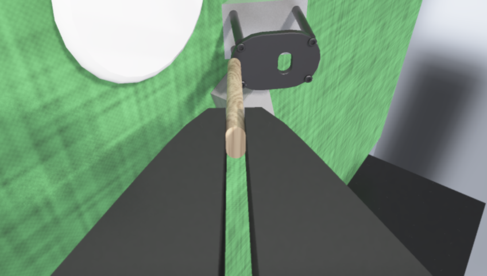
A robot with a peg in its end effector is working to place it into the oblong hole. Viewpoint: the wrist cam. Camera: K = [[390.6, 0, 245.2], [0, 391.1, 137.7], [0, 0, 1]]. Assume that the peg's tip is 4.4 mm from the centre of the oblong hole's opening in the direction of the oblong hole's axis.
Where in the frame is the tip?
(234, 69)
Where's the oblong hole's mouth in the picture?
(285, 63)
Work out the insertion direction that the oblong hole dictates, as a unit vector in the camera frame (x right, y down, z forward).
[-0.13, -0.67, 0.73]
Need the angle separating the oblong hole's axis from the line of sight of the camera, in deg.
34°
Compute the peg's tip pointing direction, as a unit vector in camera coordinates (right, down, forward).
[-0.03, -0.47, 0.88]
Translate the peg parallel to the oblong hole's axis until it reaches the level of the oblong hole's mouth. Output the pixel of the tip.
(233, 64)
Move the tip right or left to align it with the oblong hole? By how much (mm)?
Right, 25.2 mm
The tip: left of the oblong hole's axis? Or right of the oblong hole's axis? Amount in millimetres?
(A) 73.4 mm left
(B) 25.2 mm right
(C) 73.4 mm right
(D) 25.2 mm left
D
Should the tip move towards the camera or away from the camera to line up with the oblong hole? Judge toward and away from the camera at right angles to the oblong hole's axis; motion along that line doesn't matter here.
Away
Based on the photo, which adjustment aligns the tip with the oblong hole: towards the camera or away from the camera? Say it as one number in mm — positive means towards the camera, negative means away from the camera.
-8.1
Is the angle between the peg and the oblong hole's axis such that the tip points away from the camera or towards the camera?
Away
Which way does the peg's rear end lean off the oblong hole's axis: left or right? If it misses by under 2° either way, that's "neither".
neither
